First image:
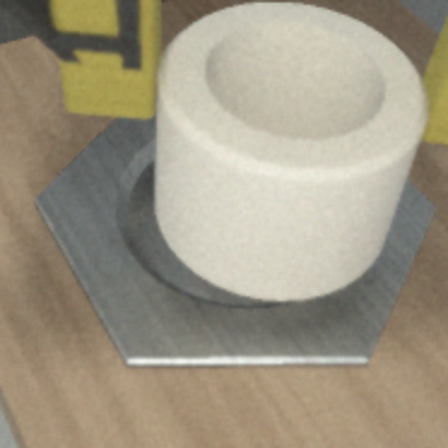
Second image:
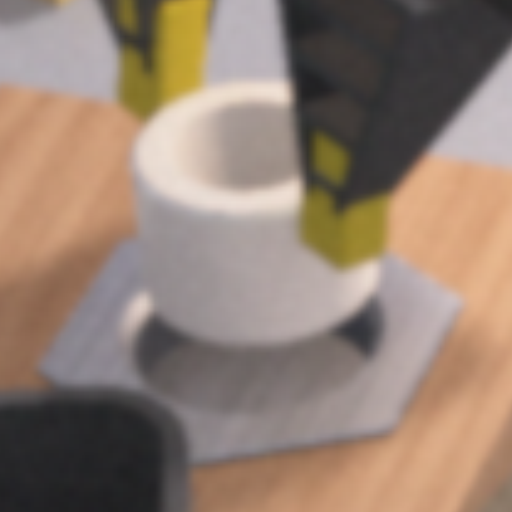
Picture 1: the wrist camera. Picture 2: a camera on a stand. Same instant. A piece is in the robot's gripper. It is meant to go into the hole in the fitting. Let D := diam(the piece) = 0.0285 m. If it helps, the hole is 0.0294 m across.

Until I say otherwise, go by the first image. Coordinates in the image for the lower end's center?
(273, 201)
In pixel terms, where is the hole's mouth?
(242, 201)
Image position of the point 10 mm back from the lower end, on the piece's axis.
(283, 143)
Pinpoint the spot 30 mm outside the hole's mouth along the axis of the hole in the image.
(267, 11)
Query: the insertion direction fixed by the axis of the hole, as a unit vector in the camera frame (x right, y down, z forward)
[-0.12, 0.72, 0.68]
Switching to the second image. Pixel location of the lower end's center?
(261, 273)
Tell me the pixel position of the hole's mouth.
(252, 331)
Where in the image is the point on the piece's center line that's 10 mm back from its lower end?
(255, 209)
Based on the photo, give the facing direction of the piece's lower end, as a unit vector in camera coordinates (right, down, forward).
[-0.05, 0.82, 0.57]
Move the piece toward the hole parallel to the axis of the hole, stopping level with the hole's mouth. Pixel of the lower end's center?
(263, 305)
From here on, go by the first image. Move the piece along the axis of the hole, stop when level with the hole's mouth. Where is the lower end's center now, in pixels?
(268, 227)
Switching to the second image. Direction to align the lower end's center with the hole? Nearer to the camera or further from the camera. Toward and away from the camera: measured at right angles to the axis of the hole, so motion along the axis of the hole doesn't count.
Nearer
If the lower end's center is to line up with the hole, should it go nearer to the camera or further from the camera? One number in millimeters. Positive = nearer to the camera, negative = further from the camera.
5.0
